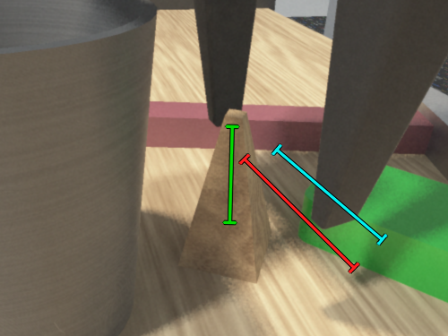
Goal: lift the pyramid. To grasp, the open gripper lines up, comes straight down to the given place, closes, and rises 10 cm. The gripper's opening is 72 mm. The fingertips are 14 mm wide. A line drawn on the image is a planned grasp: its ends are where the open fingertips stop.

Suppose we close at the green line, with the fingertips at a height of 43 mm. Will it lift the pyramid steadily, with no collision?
Yes
